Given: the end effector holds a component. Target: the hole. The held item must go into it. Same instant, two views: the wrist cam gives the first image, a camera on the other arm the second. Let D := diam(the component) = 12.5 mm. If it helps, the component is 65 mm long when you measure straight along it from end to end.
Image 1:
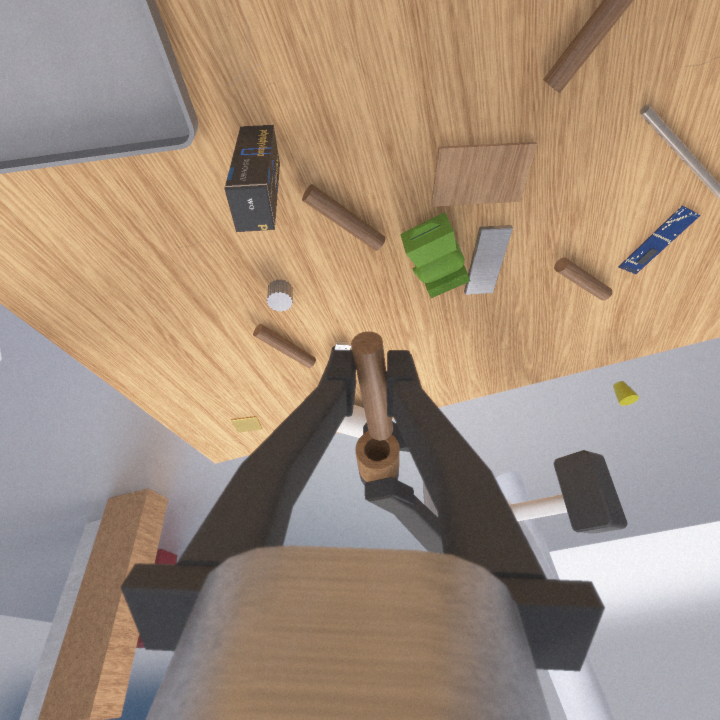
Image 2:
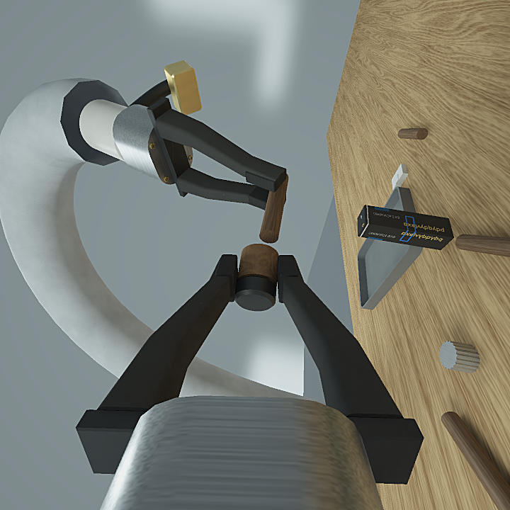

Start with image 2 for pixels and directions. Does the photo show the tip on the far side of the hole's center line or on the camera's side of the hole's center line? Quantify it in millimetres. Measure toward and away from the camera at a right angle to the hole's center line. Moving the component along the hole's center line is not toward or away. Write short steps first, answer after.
Image 2: tip at [268, 236], hole at [260, 255]
Image 1: tip at [380, 429], hole at [377, 448]
Let g be the gap along the axis, d the offset away from image 2's camera, and s the offset to the right in image 2
s ≈ 4.1 mm
In image 2 it looks 12.3 mm out along the axis: 0.8 g - 0.6 d + 0.01 s = 12.3
In image 1 it looks 2.6 mm across the axis (right is positive): -1.0 d - 0.03 s = 2.6
Solving: g = 13.3 mm, d = -2.7 mm
Final answer: Camera's side, 2.7 mm
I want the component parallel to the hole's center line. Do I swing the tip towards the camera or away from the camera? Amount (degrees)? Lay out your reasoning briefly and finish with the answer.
Tip at [268, 236]
50 mm back along its center line: [278, 189]
If it were straight, that would be at [274, 186]
The difference has a component of 2.5 px away from the camera
At about 1.05 px/mm, that's 2.5 / 1.05 = 2.4 mm
Its rear end leans asin(2.4 / 50) = 3° that way, so its tip points towards the camera
Final answer: Away, 3 deg
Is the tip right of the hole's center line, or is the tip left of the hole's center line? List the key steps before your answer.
Tip at [268, 236], hole at [260, 255]
Gap along the axis ≈ 13.3 mm
Pushed straight in, it lands at [267, 253]
Its miss has a component of 6.6 px right
Scale that way ≈ 1.61 px/mm
Offset = 6.6 / 1.61 = 4.1 mm
Final answer: Right
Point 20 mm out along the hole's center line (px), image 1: [375, 431]
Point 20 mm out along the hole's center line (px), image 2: [263, 231]
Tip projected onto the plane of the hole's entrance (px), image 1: [381, 441]
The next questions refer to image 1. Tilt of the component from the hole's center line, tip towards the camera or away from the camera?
Towards
